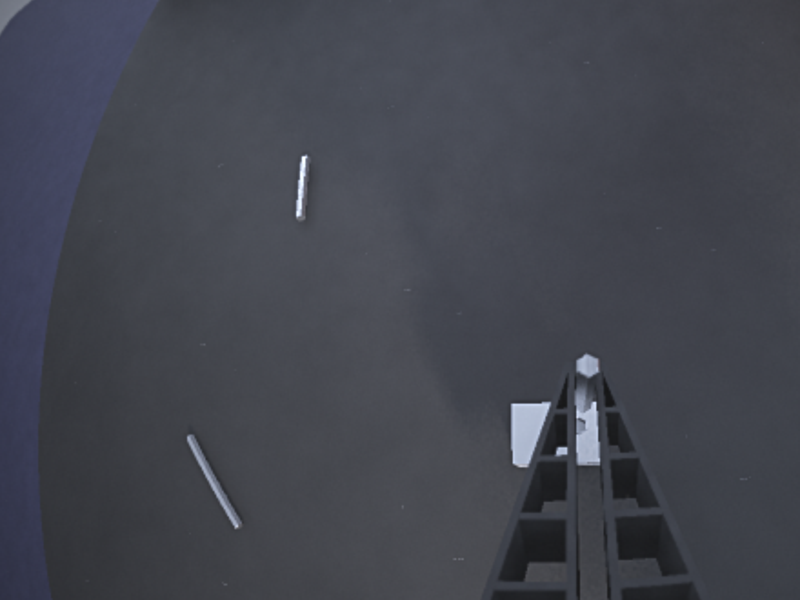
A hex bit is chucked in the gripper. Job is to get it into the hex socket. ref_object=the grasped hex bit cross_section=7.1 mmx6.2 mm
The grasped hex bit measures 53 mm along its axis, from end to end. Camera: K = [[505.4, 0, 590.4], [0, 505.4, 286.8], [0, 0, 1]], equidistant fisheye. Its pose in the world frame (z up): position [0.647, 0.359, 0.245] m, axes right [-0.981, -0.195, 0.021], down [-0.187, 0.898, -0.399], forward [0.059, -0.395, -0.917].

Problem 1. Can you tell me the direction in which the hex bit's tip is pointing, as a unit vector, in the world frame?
[0.02, 0.04, -1.00]

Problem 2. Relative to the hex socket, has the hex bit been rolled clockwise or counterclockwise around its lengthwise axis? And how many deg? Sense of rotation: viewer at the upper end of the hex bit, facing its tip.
Unclear from this view: probably between 8 deg clockwise and 21 deg counterclockwise. I'd look again from closer, or from another side.

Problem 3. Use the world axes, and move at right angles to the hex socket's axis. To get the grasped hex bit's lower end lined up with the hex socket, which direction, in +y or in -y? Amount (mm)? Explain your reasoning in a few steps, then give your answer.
Move right ≈ -1.5 mm, along [-0.98, -0.20, 0.00]
Move down in the image ≈ 1.8 mm, along [-0.20, 0.98, 0.00]
y: -1.5 × -0.2 + 1.8 × 0.98 = 2.1 mm
Final answer: +y, 2.1 mm

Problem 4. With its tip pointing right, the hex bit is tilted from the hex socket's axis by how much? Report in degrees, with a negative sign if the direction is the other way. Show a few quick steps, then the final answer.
Tip at (582, 404)
50 mm back along its center line: (587, 368)
If it were straight, that would be at (583, 373)
The difference has a component of 4.3 px right
At about 3.52 px/mm, that's 4.3 / 3.52 = 1.2 mm
Its upper end leans asin(1.2 / 50) = 1° that way, so its tip points left
Final answer: -1

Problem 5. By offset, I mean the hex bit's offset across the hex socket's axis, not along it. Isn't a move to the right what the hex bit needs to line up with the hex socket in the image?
No

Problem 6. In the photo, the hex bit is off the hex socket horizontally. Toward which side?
The right side

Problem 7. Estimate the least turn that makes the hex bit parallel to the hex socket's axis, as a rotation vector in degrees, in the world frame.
[-2, 1, 0]
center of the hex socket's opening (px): (578, 425)
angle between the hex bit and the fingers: 55 deg
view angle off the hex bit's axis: 12 deg

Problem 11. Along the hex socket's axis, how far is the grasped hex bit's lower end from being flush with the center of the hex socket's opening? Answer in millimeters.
Unclear from nearly end-on: roughly 42 to 67 mm. A look from the side would settle it.
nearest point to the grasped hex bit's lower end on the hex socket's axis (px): (578, 409)
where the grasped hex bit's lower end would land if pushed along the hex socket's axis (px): (582, 421)
